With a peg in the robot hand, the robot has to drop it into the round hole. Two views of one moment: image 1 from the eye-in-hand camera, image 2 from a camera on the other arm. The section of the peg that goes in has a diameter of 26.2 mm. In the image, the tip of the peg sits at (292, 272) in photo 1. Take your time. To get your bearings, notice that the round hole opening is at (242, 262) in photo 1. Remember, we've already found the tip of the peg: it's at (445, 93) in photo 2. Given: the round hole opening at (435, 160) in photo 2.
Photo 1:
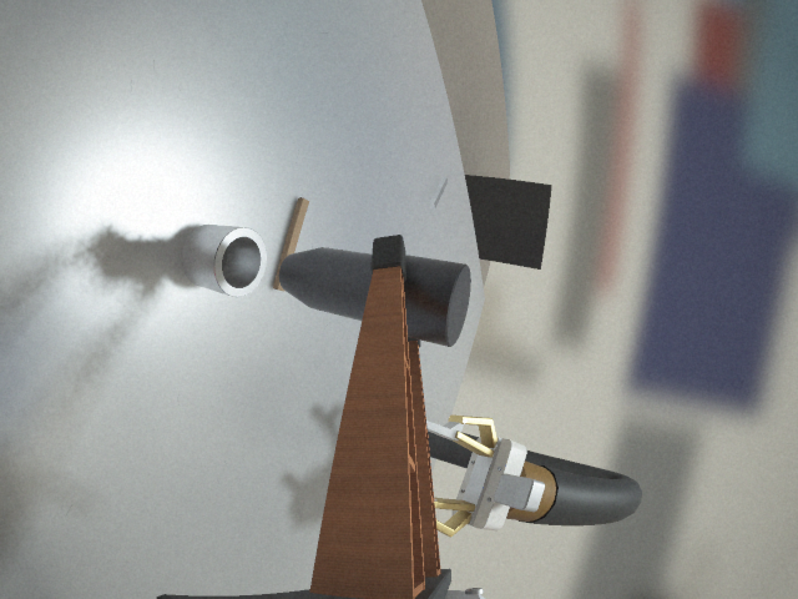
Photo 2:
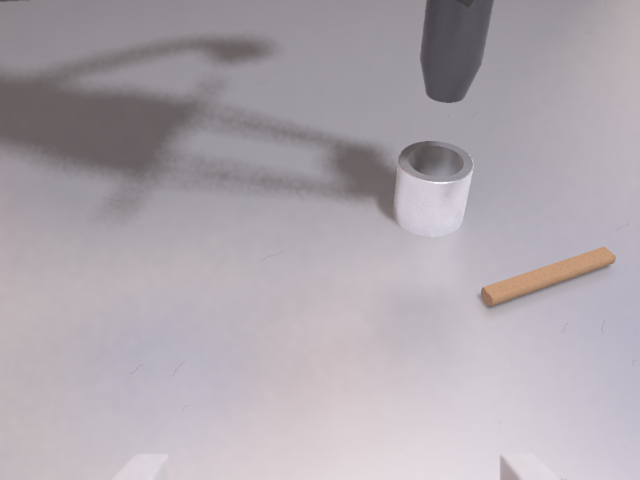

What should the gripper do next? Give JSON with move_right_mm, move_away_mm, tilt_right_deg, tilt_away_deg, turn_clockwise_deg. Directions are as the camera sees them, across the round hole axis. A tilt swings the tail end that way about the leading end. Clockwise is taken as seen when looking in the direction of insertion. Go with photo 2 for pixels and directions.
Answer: {"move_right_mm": 0.1, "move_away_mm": 0.0, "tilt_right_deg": 0, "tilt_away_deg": 0, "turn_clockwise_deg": 0}
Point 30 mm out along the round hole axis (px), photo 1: (283, 270)
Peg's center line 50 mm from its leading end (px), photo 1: (392, 292)
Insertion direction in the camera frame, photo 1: [-0.90, -0.19, 0.38]
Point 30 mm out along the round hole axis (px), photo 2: (444, 105)
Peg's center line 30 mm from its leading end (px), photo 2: (455, 26)
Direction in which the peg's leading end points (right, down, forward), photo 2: [0.00, 0.75, 0.66]
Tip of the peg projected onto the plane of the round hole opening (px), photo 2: (435, 160)
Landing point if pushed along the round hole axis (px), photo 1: (242, 262)
